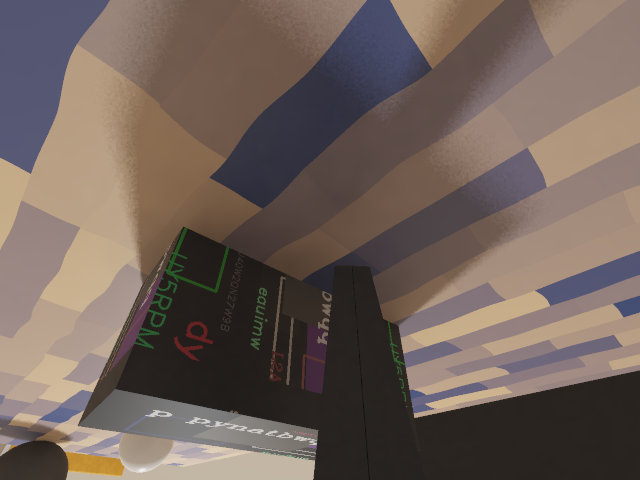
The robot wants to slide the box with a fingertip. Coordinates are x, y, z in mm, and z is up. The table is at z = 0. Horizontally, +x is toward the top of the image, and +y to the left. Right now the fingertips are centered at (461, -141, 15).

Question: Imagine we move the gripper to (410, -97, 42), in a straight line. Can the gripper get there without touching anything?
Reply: No.

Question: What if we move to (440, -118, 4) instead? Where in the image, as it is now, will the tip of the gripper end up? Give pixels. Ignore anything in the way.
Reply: (283, 281)

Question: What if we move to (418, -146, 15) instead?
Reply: (355, 335)
